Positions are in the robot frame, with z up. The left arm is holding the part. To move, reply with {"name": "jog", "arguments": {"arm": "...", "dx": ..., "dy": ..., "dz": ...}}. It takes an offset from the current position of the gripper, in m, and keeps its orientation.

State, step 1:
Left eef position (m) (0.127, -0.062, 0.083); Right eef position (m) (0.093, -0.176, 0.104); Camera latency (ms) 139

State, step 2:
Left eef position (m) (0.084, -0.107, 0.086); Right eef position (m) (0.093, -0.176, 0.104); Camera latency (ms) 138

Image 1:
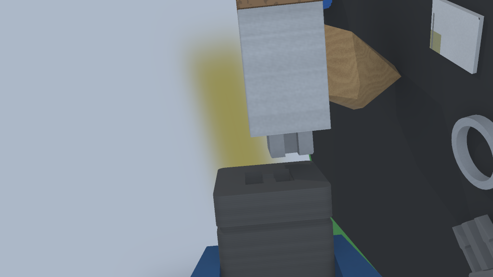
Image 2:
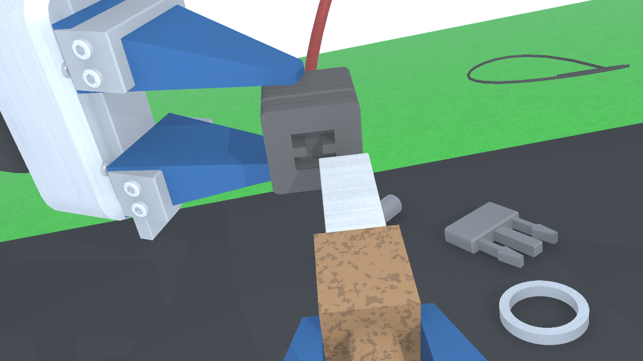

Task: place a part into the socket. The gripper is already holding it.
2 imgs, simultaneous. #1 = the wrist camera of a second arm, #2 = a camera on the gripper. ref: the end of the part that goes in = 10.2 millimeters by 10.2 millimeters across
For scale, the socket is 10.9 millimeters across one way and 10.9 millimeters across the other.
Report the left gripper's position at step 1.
(0.127, -0.062, 0.083)
